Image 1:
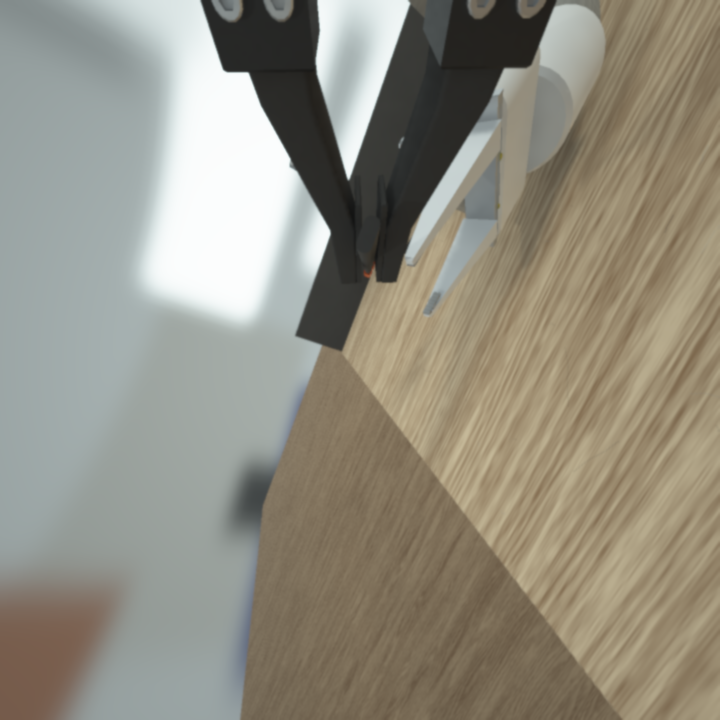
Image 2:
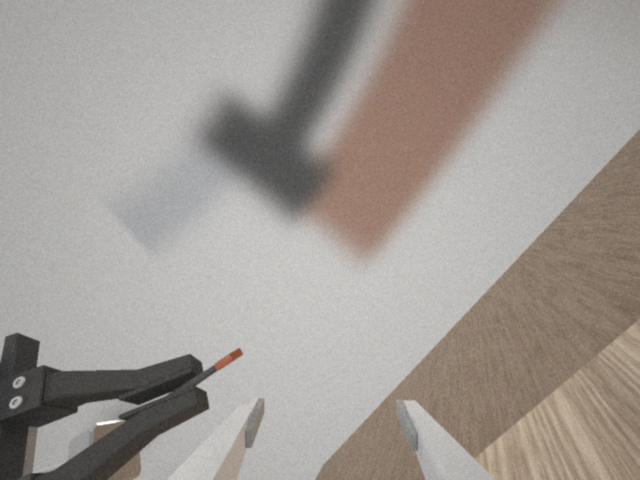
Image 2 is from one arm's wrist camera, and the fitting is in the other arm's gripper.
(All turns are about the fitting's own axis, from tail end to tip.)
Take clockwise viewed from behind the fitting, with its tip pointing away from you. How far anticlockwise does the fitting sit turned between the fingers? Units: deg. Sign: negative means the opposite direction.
-22.9

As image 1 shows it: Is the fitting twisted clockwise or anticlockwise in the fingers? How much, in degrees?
clockwise, 22.9°

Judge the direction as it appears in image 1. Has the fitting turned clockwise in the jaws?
yes

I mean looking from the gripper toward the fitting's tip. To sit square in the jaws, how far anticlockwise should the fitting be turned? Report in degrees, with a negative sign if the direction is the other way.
+22.9

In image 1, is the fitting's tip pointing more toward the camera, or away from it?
away
